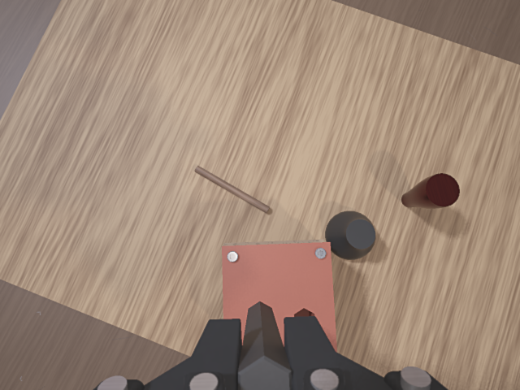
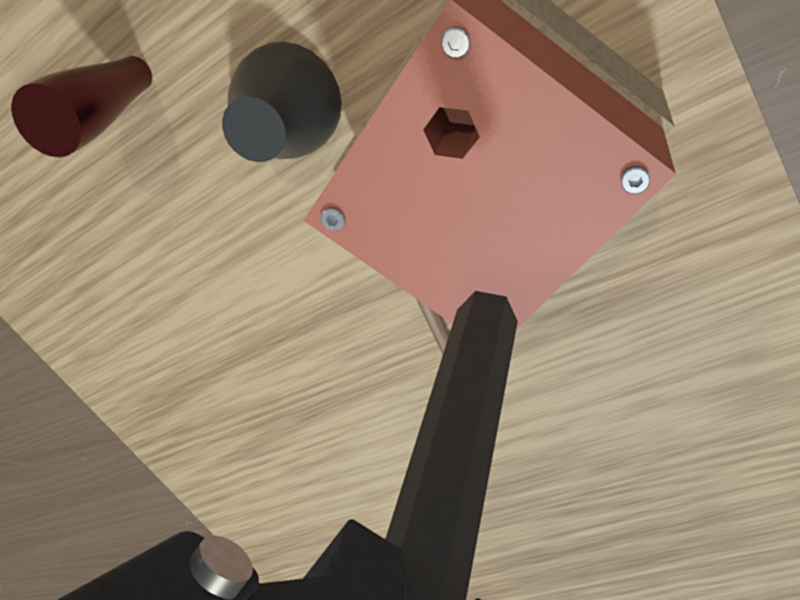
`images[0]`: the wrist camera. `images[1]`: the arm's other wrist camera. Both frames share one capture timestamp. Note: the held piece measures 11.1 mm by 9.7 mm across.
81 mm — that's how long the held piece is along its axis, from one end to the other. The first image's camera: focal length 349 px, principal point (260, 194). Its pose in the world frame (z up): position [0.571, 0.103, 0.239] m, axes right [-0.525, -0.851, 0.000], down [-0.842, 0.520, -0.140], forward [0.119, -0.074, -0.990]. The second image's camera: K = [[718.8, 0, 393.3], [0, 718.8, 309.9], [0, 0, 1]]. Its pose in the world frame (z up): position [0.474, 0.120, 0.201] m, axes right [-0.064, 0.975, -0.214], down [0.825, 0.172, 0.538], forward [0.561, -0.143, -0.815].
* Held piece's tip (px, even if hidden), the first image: (260, 315)
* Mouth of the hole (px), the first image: (304, 320)
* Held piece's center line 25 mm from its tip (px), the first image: (261, 327)
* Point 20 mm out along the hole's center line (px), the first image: (310, 329)
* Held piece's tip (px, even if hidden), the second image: (487, 313)
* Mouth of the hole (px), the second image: (451, 133)
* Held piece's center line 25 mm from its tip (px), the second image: (464, 405)
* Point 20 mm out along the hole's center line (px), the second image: (435, 169)
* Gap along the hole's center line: 34.9 mm
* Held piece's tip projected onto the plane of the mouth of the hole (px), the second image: (504, 227)
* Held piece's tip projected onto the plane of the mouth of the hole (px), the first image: (260, 301)

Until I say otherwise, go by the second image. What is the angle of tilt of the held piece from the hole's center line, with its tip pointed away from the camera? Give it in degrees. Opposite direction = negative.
-2

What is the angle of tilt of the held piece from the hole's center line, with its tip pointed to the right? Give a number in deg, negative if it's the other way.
1

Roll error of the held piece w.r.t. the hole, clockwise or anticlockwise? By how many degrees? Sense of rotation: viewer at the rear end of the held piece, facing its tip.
0°

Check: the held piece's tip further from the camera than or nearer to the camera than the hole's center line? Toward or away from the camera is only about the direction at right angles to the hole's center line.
Further

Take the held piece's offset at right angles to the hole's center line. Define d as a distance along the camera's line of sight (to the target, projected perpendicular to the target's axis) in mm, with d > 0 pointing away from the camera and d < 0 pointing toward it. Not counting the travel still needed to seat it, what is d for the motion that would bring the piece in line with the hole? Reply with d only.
-17.4

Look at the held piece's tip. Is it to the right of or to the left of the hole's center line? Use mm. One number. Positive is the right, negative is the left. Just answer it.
16.7

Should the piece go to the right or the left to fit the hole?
It should go to the left.

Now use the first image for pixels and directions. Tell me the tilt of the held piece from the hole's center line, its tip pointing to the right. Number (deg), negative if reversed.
-1

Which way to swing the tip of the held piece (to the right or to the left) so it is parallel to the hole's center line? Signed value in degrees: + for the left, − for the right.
-1
